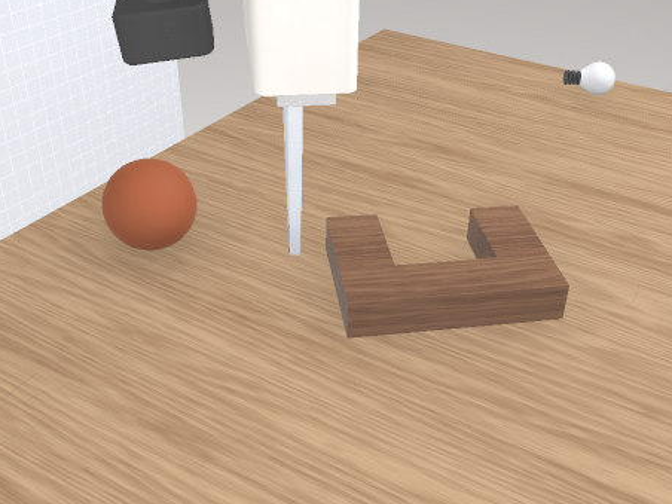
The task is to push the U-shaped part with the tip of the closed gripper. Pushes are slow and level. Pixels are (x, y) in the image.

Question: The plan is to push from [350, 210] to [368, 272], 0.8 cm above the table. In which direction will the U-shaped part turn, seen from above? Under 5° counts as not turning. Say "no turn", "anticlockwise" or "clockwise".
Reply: anticlockwise
